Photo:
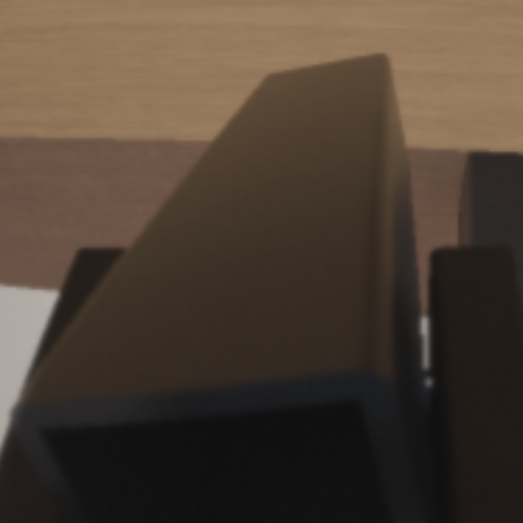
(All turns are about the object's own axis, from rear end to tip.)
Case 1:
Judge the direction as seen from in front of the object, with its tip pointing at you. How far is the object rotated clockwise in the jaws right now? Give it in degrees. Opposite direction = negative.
10
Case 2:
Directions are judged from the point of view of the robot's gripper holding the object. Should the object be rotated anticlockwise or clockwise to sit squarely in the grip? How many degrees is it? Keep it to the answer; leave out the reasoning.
Clockwise, 10°
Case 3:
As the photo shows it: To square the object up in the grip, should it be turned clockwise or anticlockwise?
Clockwise
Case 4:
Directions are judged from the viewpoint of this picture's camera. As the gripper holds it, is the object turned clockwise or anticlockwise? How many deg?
Anticlockwise, 10°
